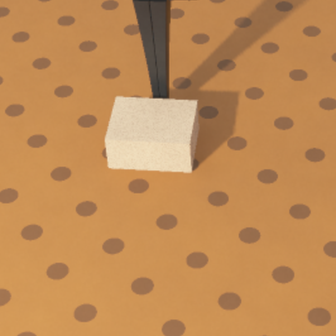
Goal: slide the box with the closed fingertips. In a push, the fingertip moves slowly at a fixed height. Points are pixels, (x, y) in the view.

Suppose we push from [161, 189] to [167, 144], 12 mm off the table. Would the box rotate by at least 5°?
Yes

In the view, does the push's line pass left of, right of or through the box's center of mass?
Right of it

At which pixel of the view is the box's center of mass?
[153, 134]

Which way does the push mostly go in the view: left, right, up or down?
up
